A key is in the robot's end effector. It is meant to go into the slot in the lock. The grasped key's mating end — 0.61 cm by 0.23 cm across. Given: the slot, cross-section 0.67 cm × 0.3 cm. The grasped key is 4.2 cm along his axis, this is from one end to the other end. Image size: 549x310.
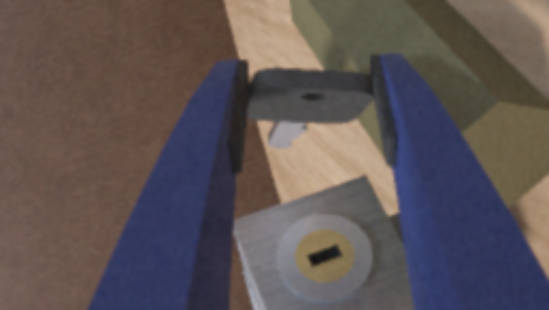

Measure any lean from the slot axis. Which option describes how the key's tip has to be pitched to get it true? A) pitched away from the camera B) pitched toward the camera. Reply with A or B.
B
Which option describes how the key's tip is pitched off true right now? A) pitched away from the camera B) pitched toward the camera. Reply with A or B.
A
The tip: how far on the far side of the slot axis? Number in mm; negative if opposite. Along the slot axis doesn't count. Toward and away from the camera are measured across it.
+22.0
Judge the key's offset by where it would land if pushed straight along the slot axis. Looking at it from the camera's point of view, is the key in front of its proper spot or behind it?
behind
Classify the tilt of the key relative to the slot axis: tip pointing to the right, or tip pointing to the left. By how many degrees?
10 degrees left
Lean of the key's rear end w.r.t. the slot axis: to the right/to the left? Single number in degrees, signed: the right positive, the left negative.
+10
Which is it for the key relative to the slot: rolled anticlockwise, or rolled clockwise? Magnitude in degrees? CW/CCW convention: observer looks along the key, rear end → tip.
19 degrees clockwise
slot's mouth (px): [324, 255]
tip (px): [280, 143]
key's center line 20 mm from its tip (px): [295, 117]
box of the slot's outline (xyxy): [306, 244, 342, 267]
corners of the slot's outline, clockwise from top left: [306, 255], [337, 244], [342, 256], [311, 267]
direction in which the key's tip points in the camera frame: [-0.25, 0.30, 0.92]
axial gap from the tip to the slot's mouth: 9.3 mm
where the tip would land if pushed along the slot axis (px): [283, 167]
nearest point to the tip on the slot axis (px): [323, 234]
